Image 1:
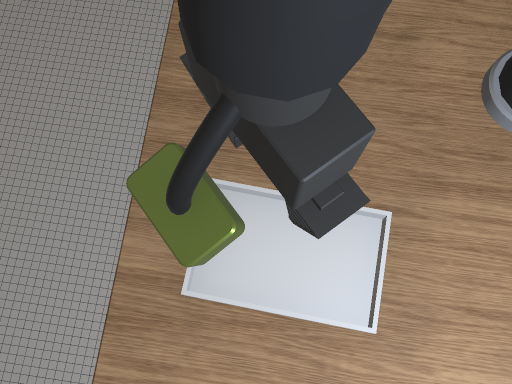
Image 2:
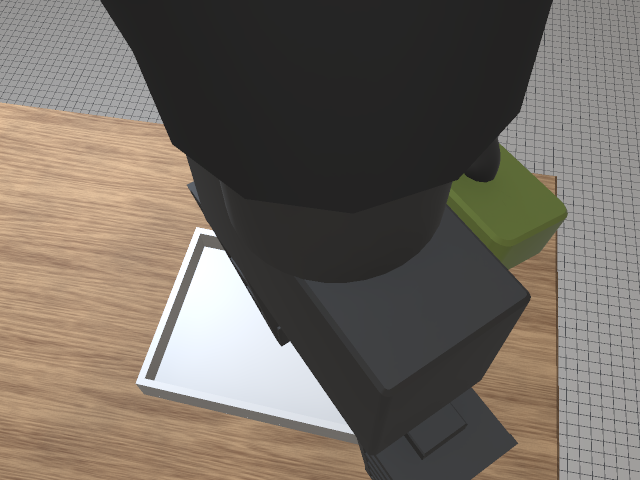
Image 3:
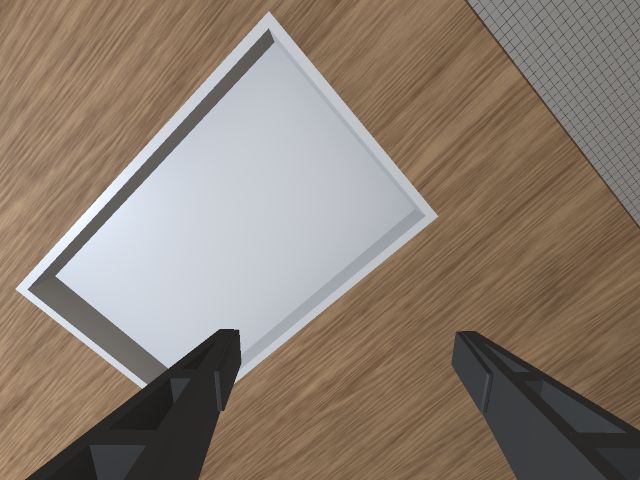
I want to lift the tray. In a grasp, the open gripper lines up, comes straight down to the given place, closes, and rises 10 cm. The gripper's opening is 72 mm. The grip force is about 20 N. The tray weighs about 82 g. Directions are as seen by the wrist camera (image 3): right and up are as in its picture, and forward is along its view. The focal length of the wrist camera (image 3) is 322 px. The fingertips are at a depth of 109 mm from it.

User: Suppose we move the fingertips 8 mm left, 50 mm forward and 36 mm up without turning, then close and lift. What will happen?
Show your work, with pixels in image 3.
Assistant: Open fingertips: (250, 240) and (395, 242)
Their height above the table: 8 mm
Way in: a finger hits the tray at (405, 243).
Answer: A finger hits the tray on the way in.
